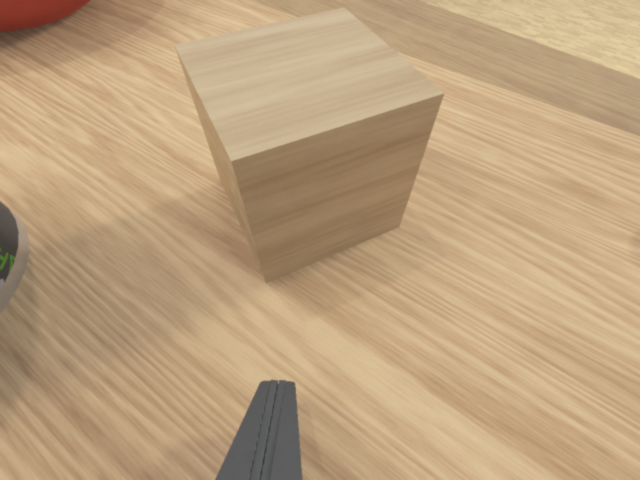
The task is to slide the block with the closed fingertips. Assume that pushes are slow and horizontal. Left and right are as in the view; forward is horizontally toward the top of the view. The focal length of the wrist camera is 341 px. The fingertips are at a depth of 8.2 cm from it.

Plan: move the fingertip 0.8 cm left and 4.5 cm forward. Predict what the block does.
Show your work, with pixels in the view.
The push goes from (278, 389) to (262, 236).
In the view, it goes mostly up.
The center of mass is at (303, 149). Projected to the push's height, it's at (305, 187).
The push's line passes left of the center of mass.
Pushing up, left of the center of mass, turns it clockwise.
Answer: It slides, and turns clockwise by about 10° (seen from above).
